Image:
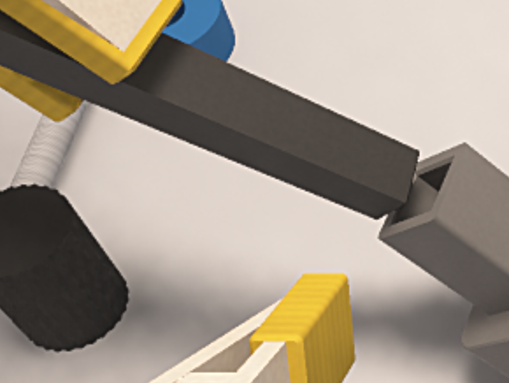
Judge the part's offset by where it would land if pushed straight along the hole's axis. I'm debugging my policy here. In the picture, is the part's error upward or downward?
Downward
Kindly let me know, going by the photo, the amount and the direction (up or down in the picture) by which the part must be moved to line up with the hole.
Up, 1.4 mm
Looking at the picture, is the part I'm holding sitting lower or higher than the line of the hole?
lower
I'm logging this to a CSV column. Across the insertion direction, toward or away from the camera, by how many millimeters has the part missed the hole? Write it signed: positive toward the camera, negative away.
-2.2
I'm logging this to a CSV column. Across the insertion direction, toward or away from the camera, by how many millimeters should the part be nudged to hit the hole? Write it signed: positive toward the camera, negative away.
2.2
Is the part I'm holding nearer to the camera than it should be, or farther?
It's farther than it should be.
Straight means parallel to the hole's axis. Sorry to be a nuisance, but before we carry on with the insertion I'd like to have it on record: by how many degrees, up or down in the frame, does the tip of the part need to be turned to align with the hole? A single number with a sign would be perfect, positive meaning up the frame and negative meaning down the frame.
-12°
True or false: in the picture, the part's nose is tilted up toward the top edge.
True
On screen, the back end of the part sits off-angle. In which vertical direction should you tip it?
Up
